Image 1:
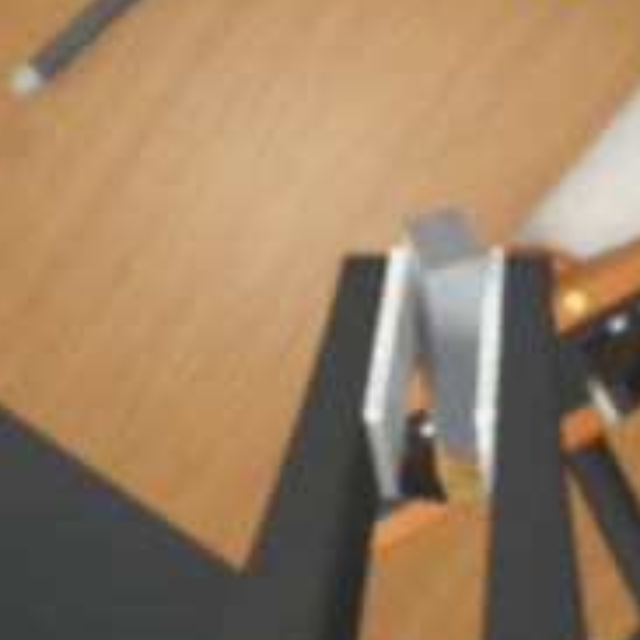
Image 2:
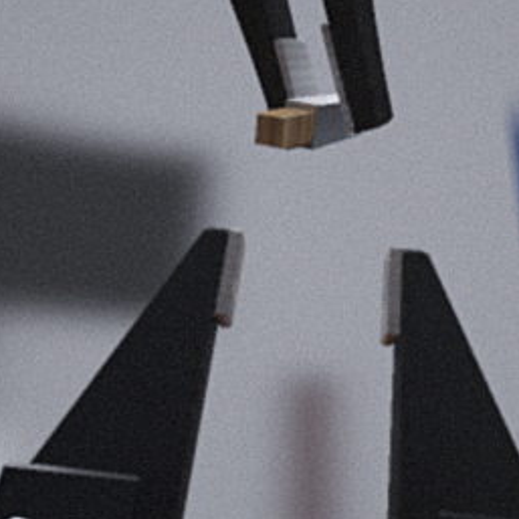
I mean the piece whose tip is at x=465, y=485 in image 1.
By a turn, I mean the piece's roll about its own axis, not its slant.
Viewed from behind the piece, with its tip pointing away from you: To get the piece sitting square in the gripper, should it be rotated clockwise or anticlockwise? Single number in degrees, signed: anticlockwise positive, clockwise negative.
-23
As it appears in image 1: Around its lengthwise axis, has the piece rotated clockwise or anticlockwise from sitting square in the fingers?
anticlockwise
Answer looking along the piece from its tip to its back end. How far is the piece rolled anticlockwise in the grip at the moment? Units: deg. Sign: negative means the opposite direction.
-23
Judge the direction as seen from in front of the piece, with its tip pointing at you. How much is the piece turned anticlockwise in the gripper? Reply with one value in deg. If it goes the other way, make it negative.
-23
